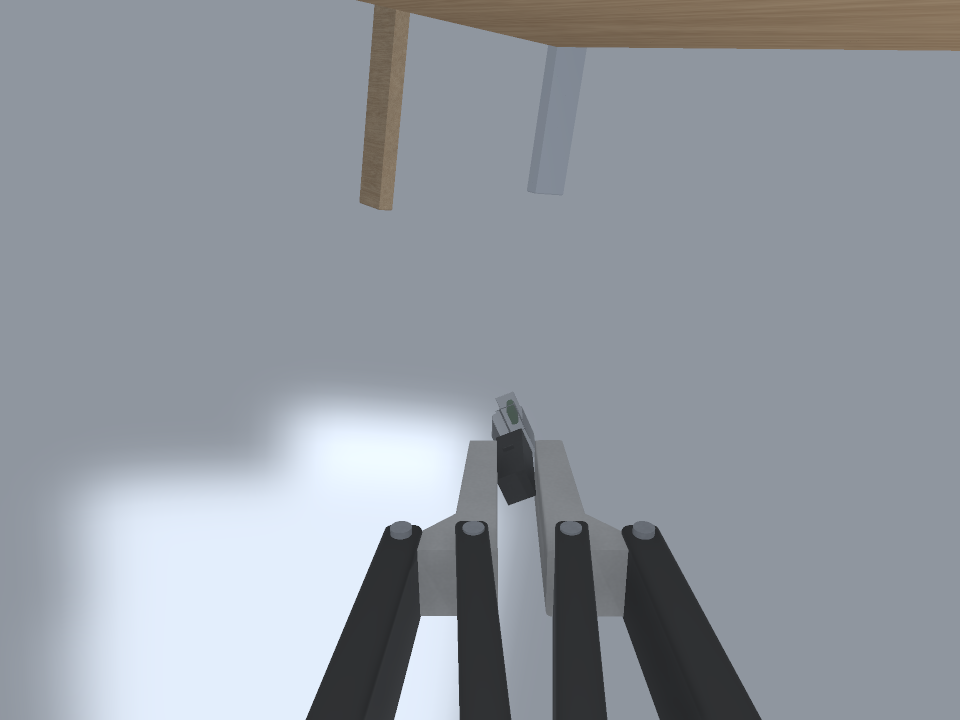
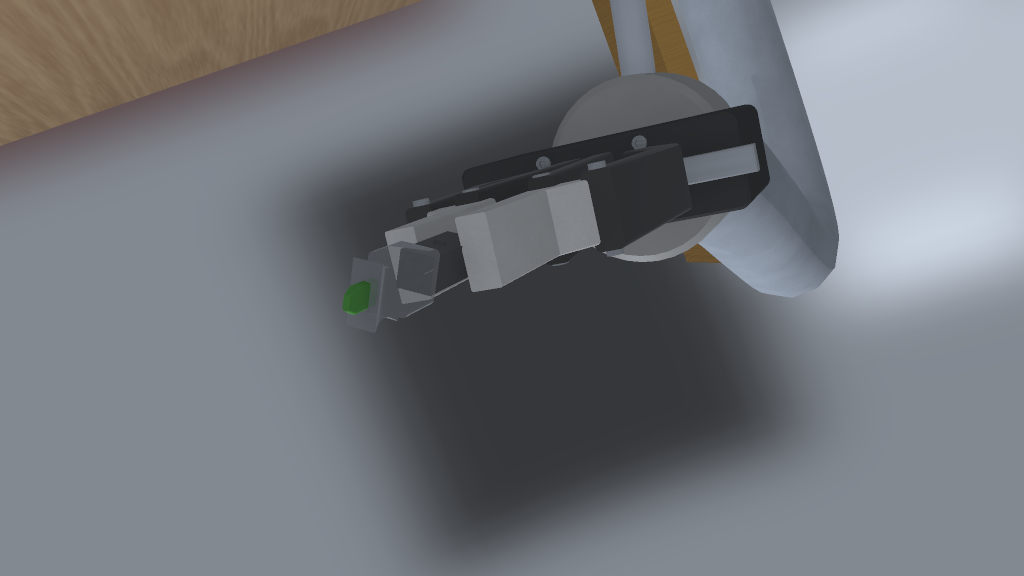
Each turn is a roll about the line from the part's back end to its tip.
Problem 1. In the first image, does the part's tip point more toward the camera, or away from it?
away
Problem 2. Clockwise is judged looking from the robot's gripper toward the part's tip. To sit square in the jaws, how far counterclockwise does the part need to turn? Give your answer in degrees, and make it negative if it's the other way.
-23
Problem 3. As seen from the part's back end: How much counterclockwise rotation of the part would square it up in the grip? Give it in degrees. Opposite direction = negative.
-23
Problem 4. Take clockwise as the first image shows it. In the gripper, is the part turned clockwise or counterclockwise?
counterclockwise
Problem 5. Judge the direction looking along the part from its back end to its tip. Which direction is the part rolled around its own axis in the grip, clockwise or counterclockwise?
counterclockwise
